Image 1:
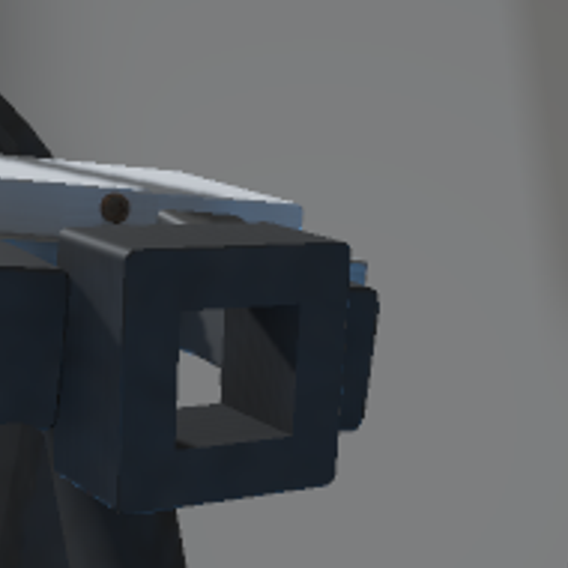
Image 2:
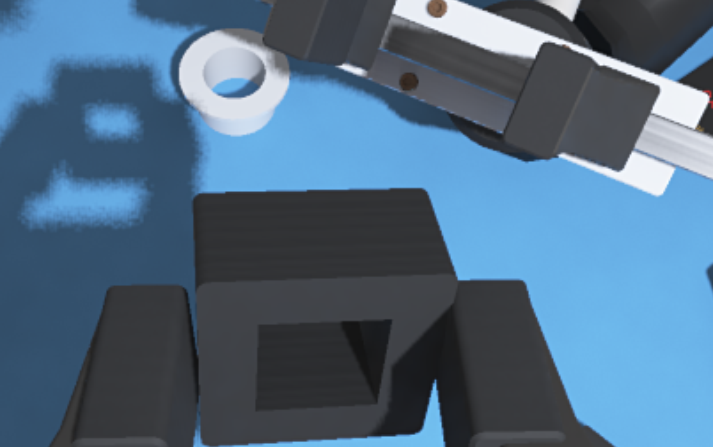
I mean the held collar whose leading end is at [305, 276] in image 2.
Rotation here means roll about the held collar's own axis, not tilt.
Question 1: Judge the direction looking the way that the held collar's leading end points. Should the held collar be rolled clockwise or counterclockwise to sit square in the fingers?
Counterclockwise

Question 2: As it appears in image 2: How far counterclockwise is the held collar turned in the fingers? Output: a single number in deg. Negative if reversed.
-5

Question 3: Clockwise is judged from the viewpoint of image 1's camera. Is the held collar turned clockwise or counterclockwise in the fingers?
Counterclockwise
